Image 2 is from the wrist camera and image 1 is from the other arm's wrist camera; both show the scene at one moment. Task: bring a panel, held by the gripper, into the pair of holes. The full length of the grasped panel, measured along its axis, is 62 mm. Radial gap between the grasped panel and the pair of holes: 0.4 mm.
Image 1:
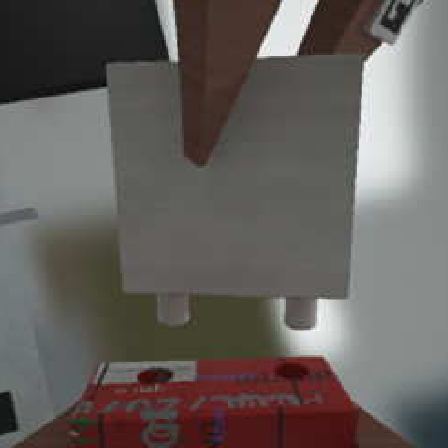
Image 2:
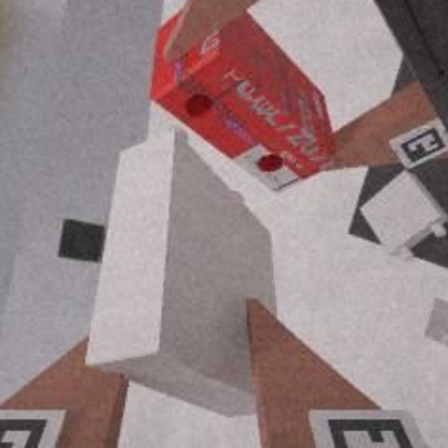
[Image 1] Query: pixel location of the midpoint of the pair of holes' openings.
(223, 373)
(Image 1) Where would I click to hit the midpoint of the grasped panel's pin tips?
(235, 323)
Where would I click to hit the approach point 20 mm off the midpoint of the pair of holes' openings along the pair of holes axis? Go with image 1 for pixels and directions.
(223, 297)
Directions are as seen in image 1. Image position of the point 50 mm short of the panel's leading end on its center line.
(235, 124)
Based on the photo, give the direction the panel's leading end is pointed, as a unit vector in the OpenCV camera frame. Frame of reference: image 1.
[0.01, 0.96, 0.27]
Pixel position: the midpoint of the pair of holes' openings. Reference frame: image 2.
(237, 137)
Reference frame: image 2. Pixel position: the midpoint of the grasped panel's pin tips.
(204, 168)
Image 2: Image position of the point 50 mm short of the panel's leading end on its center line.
(201, 335)
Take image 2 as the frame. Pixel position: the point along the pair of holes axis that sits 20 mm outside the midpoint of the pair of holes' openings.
(240, 189)
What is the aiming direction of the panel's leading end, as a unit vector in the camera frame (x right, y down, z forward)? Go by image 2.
[0.01, -0.79, 0.62]
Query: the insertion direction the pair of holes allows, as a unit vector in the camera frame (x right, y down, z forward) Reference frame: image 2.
[0.00, -0.78, 0.63]
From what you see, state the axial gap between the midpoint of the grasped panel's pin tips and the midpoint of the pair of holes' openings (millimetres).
9.2 mm
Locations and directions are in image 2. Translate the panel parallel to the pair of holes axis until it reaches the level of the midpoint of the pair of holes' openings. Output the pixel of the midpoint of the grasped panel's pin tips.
(204, 145)
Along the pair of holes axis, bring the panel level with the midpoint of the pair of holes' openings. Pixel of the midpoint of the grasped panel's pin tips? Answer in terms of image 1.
(235, 355)
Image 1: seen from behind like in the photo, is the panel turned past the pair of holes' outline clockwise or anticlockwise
clockwise
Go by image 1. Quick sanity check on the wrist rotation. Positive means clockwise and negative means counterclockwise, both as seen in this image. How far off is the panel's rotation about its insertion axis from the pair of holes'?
11°
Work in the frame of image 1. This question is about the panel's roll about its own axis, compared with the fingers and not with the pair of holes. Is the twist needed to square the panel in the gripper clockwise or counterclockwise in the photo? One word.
clockwise
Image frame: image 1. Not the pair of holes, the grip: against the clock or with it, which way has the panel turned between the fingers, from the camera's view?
against
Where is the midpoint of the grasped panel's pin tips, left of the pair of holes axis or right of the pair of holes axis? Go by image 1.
right
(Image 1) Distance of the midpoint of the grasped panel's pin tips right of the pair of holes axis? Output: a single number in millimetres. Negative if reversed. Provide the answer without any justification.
3.1
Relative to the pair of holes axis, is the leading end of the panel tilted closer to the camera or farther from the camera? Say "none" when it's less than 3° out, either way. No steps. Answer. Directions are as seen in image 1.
none
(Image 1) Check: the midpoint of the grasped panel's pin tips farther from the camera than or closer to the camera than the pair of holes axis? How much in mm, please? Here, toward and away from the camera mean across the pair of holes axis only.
farther, 10.5 mm
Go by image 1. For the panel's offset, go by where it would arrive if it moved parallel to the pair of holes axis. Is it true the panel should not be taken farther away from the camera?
Yes
